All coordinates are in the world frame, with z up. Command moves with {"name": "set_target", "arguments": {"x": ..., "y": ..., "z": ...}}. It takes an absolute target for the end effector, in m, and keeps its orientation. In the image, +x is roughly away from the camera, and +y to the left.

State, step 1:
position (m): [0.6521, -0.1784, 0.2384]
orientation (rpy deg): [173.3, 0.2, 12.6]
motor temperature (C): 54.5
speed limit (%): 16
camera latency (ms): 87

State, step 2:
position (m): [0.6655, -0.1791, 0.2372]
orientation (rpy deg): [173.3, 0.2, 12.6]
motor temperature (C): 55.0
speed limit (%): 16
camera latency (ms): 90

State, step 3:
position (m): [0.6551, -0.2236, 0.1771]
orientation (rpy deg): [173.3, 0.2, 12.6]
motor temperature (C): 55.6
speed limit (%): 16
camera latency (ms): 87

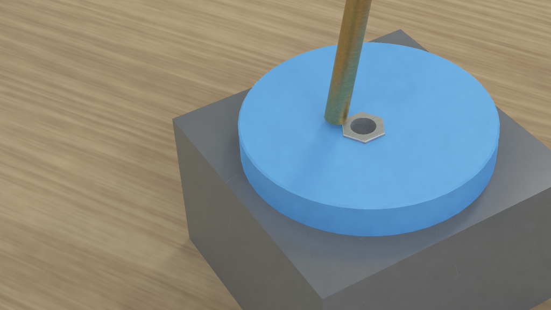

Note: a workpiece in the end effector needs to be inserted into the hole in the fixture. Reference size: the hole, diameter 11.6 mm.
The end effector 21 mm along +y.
{"name": "set_target", "arguments": {"x": 0.6551, "y": -0.2026, "z": 0.1771}}

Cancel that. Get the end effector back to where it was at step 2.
{"name": "set_target", "arguments": {"x": 0.6655, "y": -0.1791, "z": 0.2372}}
